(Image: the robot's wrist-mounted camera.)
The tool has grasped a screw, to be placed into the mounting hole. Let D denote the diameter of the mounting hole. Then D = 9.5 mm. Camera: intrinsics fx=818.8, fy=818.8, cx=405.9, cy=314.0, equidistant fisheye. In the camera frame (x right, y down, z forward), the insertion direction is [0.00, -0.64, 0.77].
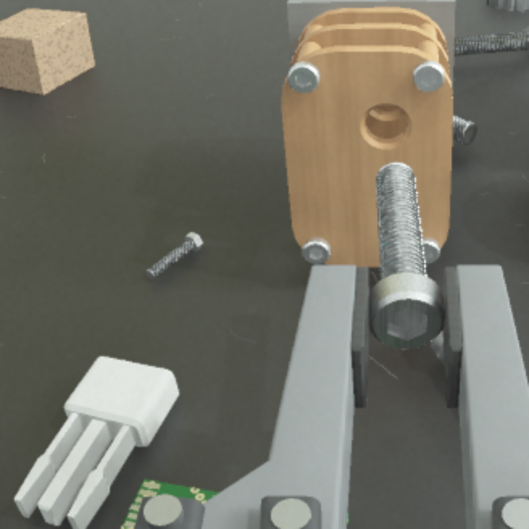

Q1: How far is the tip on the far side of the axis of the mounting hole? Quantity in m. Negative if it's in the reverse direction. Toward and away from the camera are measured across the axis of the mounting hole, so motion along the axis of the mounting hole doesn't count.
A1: 0.001
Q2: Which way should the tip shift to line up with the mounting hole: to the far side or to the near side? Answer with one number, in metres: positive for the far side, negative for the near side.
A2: -0.001
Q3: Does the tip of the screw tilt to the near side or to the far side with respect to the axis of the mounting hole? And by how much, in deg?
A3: 2.1° to the near side
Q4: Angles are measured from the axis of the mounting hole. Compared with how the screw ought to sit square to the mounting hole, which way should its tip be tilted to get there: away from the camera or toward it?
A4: Away from the camera
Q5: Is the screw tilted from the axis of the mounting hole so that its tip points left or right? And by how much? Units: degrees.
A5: 3.2° left
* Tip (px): (395, 178)
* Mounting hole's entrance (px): (386, 126)
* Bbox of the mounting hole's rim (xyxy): [364, 107, 407, 145]
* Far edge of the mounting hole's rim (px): (385, 145)
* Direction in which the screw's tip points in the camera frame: [-0.05, -0.67, 0.74]
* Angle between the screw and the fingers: 3.8°
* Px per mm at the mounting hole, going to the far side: 4.0
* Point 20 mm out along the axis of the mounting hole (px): (384, 171)
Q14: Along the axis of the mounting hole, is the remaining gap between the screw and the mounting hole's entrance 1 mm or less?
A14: No
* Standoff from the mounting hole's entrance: 0.020 m
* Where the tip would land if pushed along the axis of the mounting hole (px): (396, 132)
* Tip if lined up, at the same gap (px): (384, 171)
